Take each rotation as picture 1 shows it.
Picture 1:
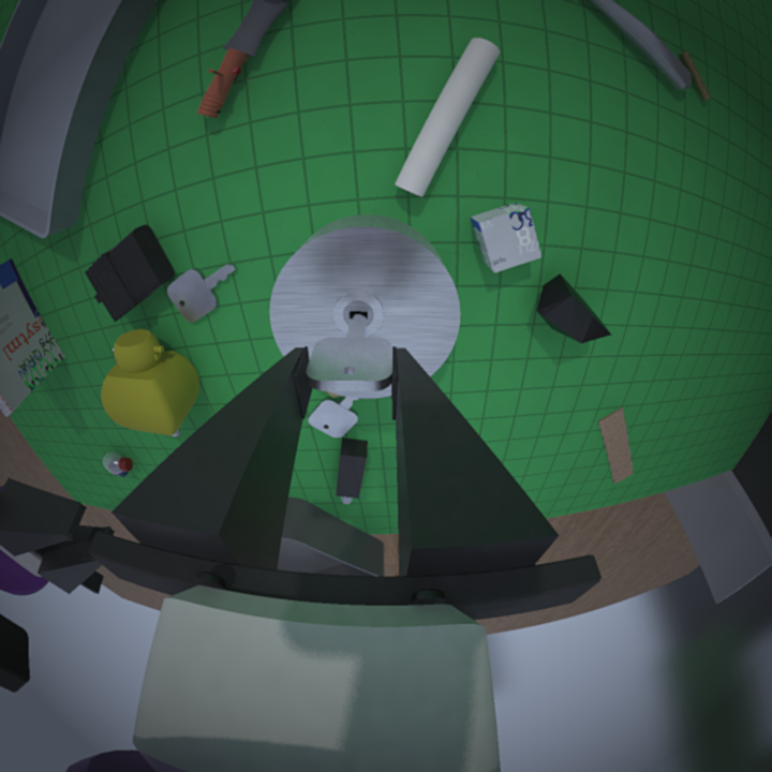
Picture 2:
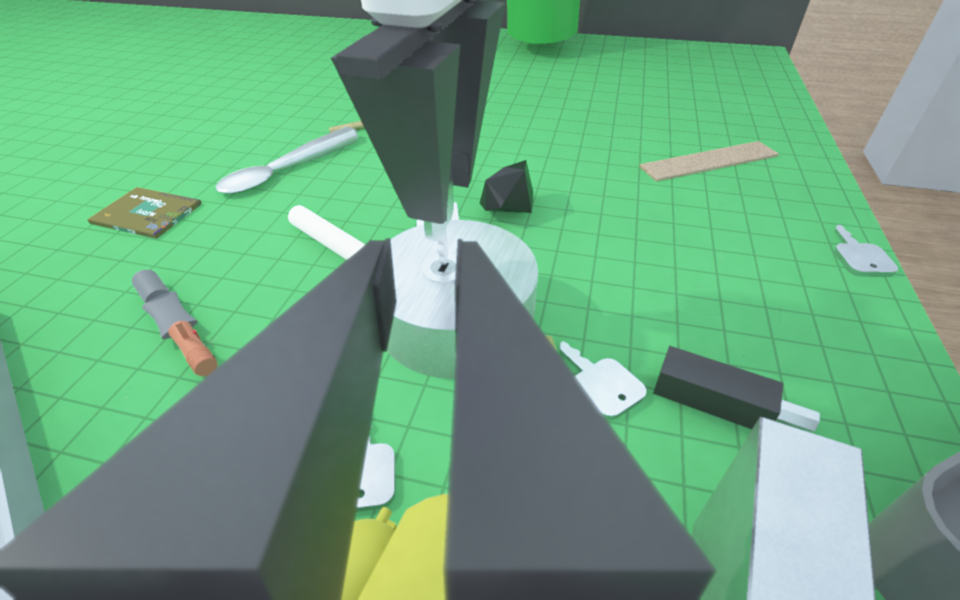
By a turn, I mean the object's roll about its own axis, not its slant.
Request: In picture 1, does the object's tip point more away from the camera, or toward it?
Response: away
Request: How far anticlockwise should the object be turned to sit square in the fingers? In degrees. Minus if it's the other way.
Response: 0
